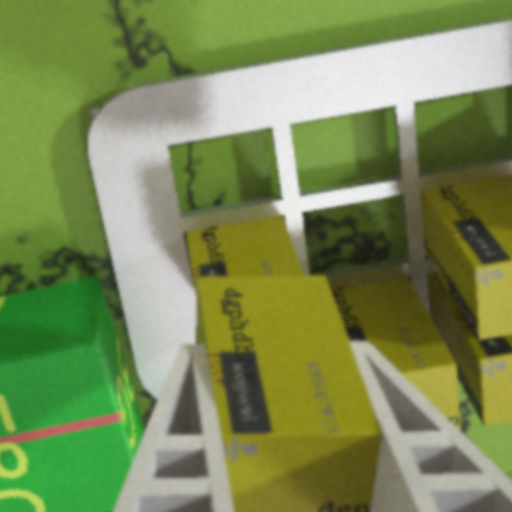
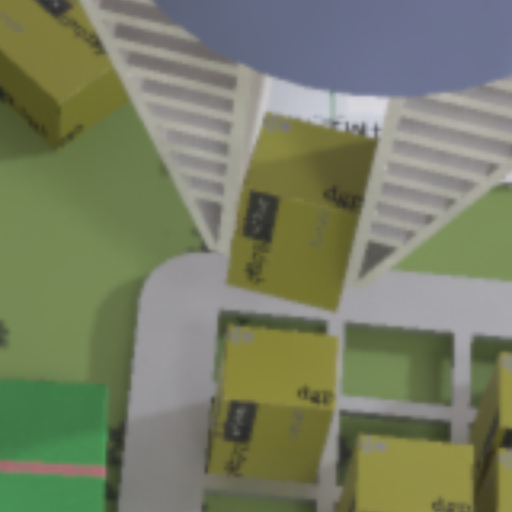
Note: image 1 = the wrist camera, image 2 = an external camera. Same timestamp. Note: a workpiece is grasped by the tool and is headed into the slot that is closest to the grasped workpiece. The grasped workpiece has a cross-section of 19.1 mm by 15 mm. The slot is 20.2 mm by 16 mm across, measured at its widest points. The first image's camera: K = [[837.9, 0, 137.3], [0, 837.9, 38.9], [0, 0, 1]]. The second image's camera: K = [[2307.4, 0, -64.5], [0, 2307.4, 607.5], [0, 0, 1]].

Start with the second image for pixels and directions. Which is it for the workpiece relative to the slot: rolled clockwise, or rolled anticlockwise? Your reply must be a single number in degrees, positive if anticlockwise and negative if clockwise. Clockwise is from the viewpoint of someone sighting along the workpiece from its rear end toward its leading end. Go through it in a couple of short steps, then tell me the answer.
Across its leading end, its midline runs from (236, 248) to (347, 277)
Matched to the slot, that would run from (235, 257) to (348, 268)
So it's rolled about 11° clockwise
So: -11
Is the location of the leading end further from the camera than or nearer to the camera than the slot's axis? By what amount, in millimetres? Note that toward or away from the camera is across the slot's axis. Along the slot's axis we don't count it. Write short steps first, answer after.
The second image: leading end at (291, 262), slot at (270, 350)
The first image: leading end at (258, 315), slot at (225, 173)
Let g be the gap along the axis, d the offset away from the second image's camera, and s the offset to the right in the second image
s ≈ 0.3 mm
In the second image it looks 15.1 mm out along the axis: 0.55 g + 0.84 d = 15.1
In the first image it looks 22.0 mm out along the axis: 0.49 g - 0.86 d + 0.18 s = 22.0
Solving: g = 35.5 mm, d = -5.3 mm
So: nearer, 5.3 mm
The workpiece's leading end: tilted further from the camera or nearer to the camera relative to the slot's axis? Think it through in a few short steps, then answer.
If it were straight, the workpiece would be seen about 36° from end-on
It's seen about 33° from end-on
Its rear end leans 36 - 33 = 3° nearer to the camera, so its leading end points further from the camera
So: further
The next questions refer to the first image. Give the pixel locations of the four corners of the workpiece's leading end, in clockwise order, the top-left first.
(197, 276), (324, 274), (316, 353), (194, 355)
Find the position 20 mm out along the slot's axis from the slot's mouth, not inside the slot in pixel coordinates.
(240, 230)
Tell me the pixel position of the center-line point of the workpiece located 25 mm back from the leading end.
(289, 452)
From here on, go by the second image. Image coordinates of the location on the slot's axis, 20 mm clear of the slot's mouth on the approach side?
(284, 289)
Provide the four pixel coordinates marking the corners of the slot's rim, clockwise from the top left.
(218, 309), (328, 319), (323, 393), (212, 382)
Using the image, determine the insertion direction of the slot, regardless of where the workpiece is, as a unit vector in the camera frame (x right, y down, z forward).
[0.01, 0.44, 0.90]
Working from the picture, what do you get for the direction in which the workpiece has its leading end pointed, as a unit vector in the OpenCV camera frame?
[0.03, 0.40, 0.92]
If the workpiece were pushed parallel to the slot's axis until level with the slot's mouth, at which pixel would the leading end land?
(267, 375)
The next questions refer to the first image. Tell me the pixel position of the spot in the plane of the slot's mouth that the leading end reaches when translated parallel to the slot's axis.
(228, 197)
